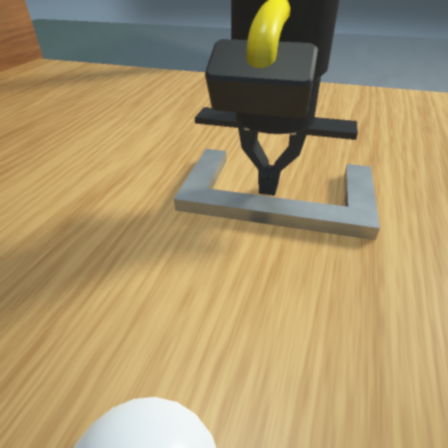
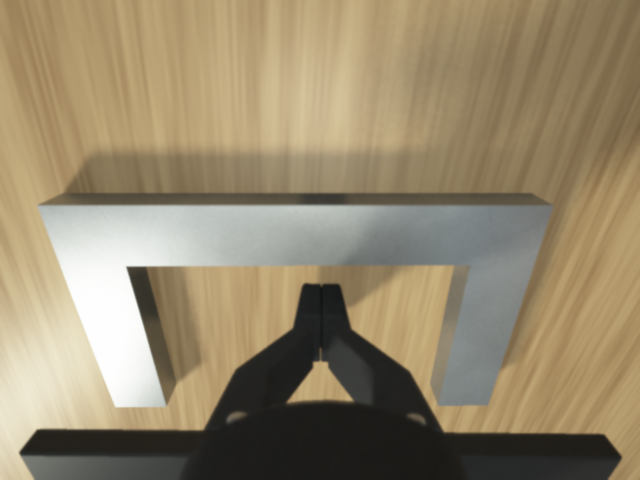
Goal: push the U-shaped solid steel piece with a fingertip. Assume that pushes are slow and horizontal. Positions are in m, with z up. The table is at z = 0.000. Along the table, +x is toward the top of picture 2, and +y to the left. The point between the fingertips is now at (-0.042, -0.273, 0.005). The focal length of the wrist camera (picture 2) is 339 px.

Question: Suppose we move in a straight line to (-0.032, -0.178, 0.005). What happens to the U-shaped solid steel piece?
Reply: It slides along with almost no turn.

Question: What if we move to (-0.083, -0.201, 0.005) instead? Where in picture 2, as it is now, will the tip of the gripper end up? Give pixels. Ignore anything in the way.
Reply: (159, 380)
